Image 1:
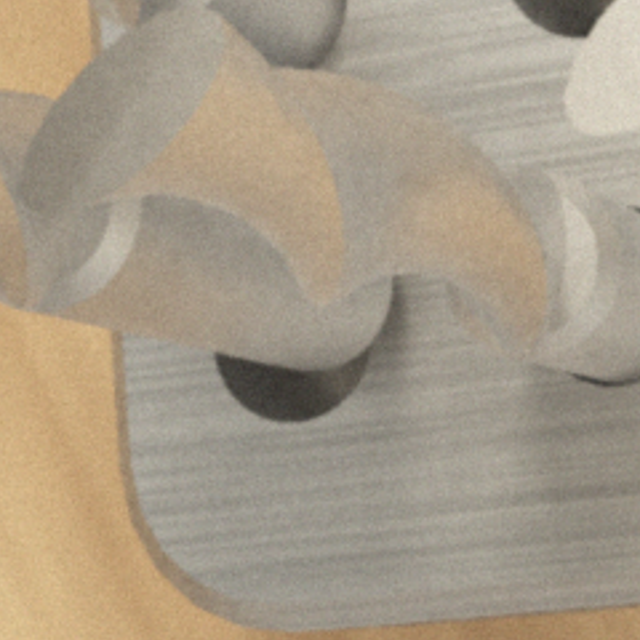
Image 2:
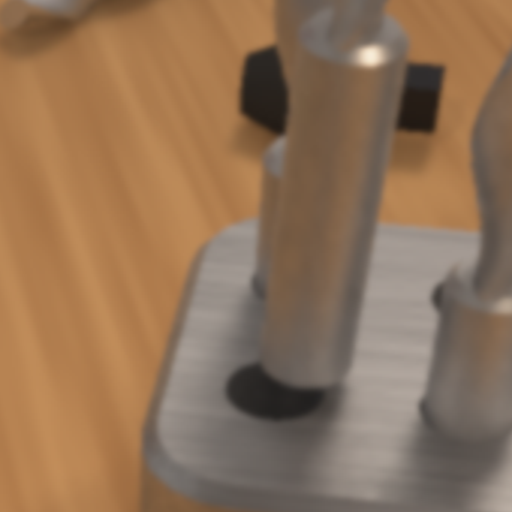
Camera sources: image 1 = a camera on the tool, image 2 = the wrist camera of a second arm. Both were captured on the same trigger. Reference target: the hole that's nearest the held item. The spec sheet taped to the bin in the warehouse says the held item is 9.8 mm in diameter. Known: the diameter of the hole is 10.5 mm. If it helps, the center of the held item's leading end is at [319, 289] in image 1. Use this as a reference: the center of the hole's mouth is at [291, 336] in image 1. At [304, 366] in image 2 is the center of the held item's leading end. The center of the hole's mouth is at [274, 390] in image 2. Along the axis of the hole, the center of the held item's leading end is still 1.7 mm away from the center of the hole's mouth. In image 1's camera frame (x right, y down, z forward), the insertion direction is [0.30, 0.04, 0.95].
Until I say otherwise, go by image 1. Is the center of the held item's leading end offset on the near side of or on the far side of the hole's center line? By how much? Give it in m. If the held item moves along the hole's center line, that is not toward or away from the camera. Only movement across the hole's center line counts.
0.0018 m to the near side

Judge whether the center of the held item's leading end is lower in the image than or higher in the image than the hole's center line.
Higher

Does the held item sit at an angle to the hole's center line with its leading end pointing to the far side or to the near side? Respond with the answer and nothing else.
Far side

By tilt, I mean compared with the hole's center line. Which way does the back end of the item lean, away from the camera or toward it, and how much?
Toward the camera, 2.3 degrees.
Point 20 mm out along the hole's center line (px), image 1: [132, 300]
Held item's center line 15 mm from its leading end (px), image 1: [215, 258]
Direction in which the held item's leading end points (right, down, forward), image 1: [0.26, 0.04, 0.96]
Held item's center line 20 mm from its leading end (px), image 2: [331, 189]
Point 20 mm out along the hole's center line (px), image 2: [289, 214]
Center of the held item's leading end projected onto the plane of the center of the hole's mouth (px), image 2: [302, 380]
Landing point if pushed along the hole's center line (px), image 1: [330, 293]

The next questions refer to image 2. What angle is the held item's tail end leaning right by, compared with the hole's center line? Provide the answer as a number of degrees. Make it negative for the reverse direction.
+2.4

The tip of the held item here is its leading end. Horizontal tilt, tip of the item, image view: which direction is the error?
Left
